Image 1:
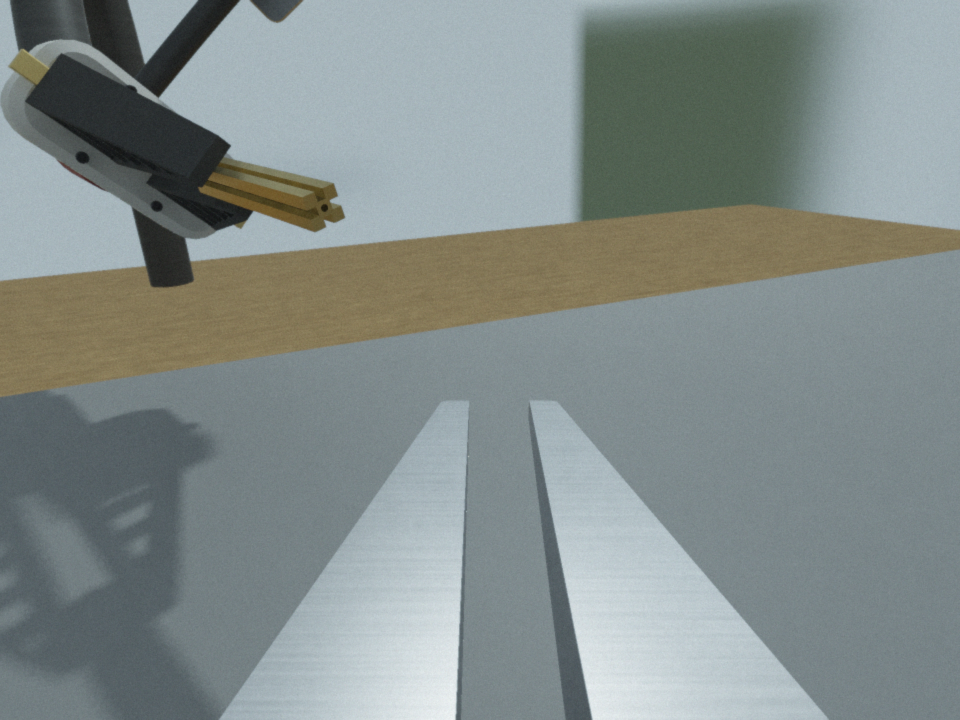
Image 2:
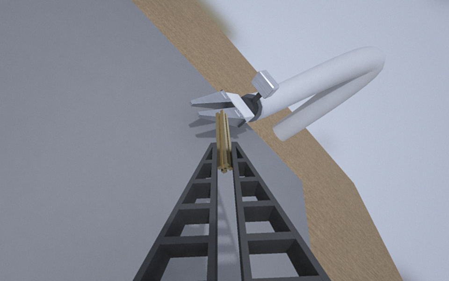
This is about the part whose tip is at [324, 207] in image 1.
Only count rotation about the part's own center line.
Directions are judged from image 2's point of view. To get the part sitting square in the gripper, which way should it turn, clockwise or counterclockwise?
Clockwise
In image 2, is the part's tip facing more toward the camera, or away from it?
Away
